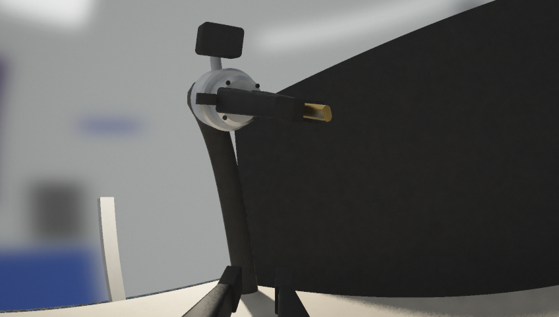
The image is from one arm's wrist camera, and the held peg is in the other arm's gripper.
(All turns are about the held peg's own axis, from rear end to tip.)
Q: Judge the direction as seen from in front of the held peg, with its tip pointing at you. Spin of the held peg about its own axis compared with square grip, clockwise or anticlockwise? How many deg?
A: anticlockwise, 23°
